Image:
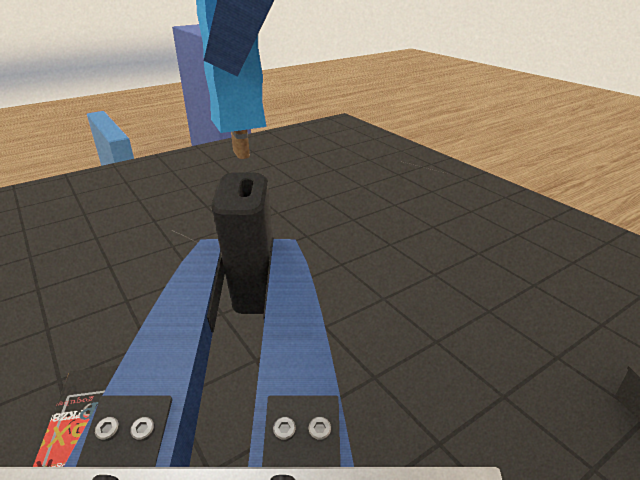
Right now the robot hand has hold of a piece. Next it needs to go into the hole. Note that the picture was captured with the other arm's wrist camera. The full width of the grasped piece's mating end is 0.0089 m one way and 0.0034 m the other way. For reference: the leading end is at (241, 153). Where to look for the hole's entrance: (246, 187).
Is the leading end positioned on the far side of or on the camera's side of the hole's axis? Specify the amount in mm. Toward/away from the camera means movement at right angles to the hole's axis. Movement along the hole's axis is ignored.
0.0 mm
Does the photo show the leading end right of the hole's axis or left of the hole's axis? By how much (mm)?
0.0 mm
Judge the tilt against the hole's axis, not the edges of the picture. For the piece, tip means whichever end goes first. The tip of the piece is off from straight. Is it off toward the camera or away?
toward
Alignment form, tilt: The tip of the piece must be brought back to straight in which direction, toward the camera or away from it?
The tip must be brought back 12° away from the camera.
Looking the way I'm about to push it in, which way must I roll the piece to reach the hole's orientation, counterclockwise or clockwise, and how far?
Clockwise, 23°.
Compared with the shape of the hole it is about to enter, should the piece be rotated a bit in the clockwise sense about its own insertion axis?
Yes
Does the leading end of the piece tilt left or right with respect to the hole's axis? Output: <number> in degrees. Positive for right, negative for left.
-2
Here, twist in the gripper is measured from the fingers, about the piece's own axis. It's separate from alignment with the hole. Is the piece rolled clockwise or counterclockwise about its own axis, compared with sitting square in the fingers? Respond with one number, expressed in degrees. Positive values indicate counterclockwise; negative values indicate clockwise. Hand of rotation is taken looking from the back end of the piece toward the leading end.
23
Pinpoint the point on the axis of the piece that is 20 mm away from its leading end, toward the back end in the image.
(233, 81)
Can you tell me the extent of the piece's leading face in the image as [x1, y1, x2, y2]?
[233, 148, 249, 158]
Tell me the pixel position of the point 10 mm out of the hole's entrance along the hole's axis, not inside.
(242, 159)
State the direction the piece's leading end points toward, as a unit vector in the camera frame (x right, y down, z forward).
[0.01, 0.85, 0.52]
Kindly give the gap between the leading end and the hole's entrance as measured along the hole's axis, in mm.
11.9 mm
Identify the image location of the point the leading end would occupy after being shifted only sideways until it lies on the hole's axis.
(241, 153)
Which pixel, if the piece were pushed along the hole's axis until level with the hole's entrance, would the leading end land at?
(246, 187)
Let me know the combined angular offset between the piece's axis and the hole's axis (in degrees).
12°
